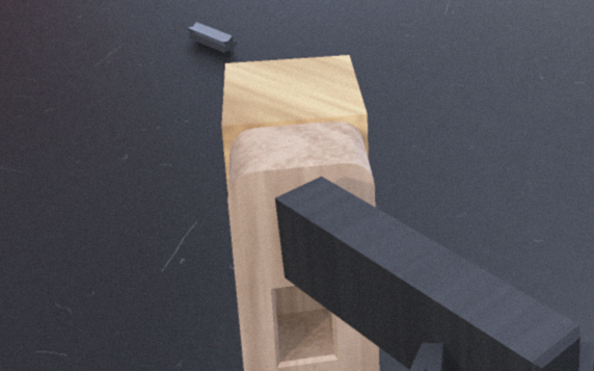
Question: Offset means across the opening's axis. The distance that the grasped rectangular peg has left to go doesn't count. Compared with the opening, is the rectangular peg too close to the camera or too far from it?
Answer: Too close
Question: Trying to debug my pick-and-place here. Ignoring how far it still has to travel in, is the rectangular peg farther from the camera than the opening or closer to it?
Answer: Closer
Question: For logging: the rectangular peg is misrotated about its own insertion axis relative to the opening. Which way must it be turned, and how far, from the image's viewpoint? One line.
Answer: clockwise 3 degrees
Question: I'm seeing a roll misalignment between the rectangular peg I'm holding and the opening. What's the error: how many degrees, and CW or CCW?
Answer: 3° CCW
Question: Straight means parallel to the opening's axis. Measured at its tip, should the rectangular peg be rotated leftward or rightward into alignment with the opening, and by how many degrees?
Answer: Rightward, 32°
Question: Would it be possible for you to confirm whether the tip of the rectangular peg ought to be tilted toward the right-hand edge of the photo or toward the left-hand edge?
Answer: It ought to be tilted toward the right-hand edge.
